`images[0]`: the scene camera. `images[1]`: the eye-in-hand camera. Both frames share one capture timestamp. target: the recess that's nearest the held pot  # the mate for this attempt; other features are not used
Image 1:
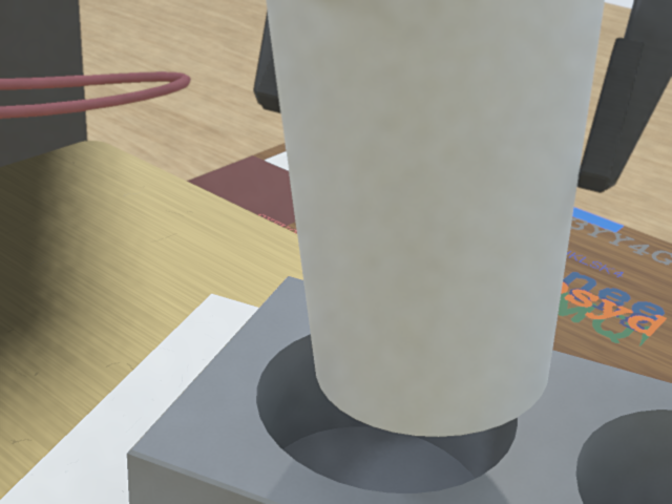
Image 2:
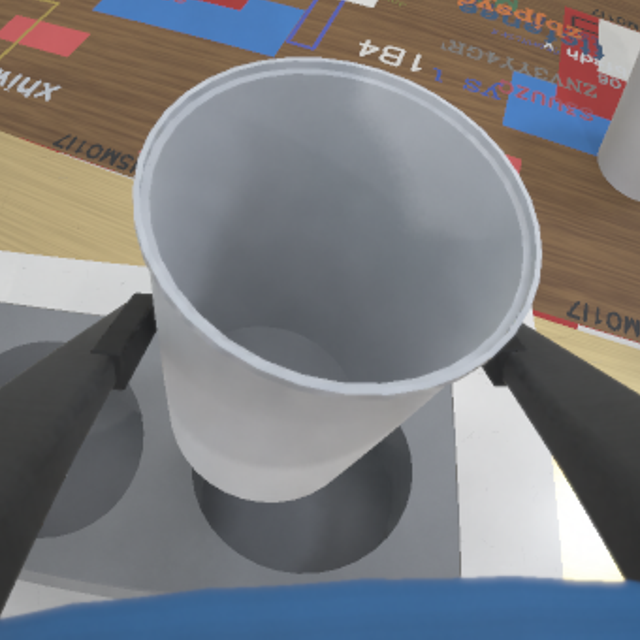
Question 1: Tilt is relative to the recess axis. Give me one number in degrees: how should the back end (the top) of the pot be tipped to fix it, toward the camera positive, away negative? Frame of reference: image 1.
+2°

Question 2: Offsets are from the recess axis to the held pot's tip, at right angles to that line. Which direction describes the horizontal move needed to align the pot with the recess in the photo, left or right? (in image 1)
Left

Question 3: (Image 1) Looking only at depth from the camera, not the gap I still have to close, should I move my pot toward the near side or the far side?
Toward the far side.

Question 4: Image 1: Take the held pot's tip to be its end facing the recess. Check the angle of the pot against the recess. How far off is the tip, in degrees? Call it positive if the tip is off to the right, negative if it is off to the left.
+7°

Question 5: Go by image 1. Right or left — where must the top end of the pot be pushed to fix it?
It must be pushed to the right.

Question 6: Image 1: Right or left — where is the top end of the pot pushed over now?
It is pushed over to the left.
